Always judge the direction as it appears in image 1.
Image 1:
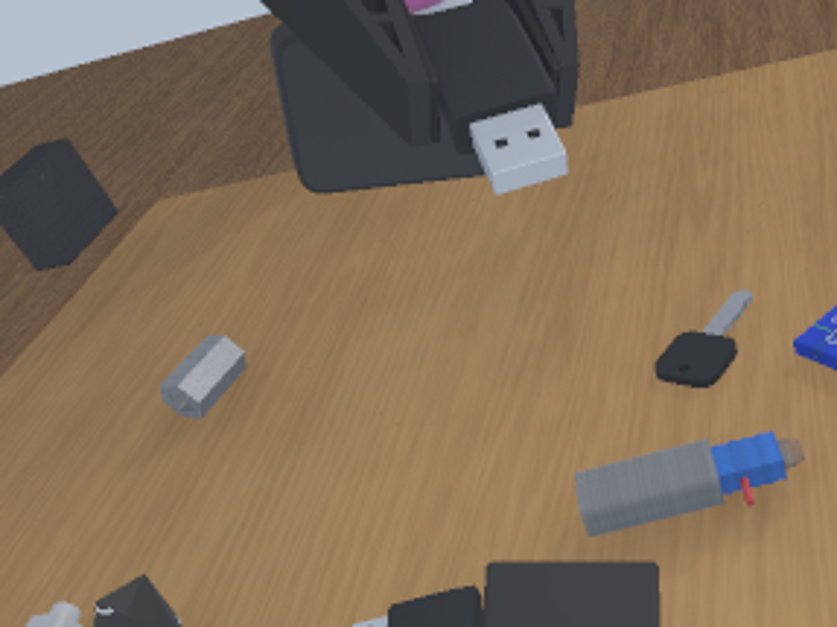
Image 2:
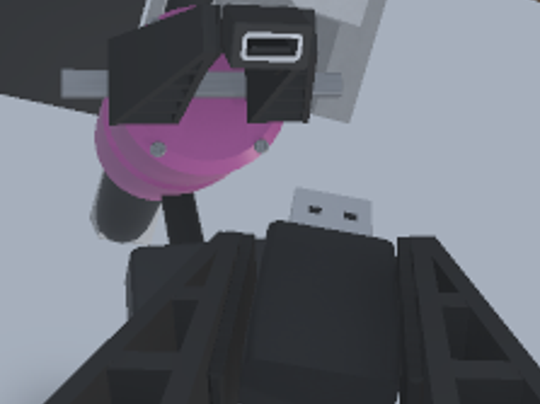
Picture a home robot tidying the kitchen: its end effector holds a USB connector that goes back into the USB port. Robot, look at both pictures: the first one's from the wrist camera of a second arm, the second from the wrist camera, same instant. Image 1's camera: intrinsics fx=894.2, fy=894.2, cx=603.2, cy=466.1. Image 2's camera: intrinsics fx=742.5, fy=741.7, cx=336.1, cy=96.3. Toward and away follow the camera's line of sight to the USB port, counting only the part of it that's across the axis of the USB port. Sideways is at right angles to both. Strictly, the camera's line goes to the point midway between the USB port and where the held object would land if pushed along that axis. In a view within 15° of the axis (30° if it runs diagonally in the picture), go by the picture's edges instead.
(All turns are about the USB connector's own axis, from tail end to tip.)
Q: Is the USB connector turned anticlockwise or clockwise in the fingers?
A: Anticlockwise

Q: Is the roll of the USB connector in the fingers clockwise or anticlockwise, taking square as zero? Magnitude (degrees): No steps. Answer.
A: Anticlockwise, 10.6°
